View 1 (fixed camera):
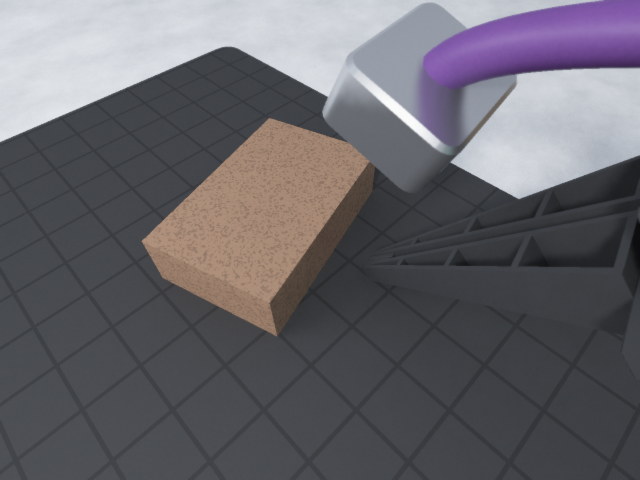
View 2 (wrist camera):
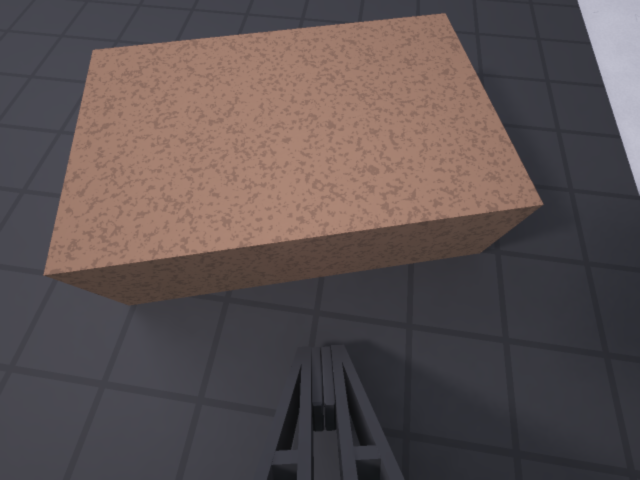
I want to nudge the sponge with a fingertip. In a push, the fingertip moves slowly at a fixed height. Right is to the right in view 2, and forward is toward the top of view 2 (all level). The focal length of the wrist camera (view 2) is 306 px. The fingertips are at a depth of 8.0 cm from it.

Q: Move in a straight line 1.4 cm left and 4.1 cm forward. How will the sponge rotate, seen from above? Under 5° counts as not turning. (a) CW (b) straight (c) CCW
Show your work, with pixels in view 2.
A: The push goes from (321, 359) to (277, 220).
In view 2, it goes mostly up.
The center of mass is at (292, 154). Projected to the push's height, it's at (295, 175).
The push's line passes left of the center of mass.
Pushing up, left of the center of mass, turns it clockwise.
Answer: a

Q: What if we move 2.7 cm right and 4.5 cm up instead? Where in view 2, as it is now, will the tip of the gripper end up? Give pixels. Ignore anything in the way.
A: (537, 343)

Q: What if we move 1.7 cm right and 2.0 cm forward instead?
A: (381, 285)

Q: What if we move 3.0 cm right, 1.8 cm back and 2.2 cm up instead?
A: (496, 468)

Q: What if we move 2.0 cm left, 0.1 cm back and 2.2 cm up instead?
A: (216, 358)
